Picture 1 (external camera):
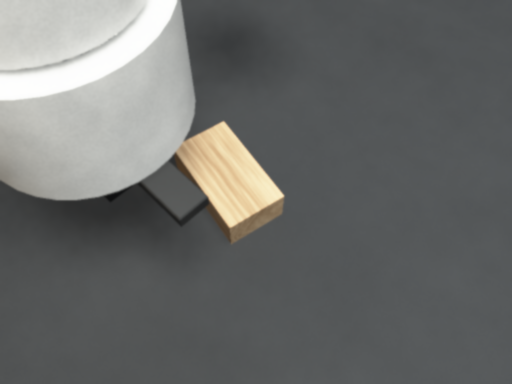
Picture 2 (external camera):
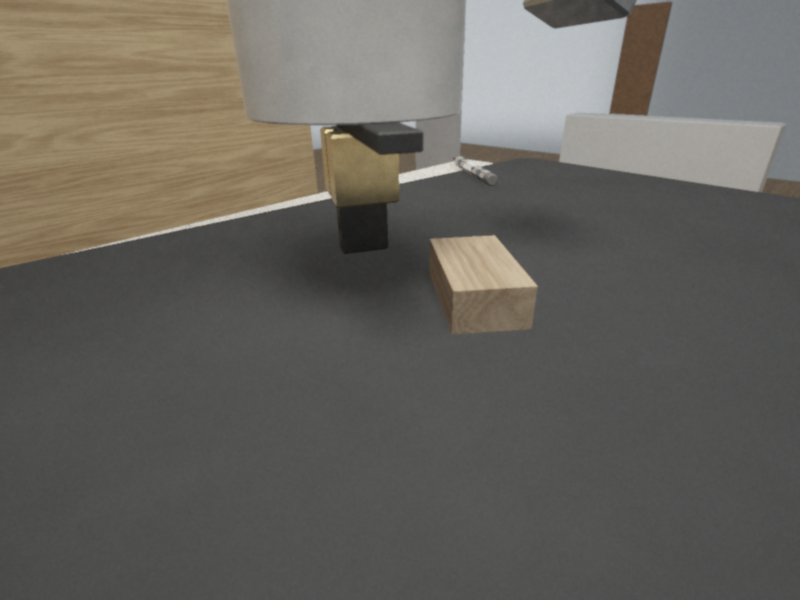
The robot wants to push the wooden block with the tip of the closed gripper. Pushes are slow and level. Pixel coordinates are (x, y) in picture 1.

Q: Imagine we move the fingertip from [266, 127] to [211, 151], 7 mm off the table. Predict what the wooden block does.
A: It slides, and turns counterclockwise by about 35° (seen from above).
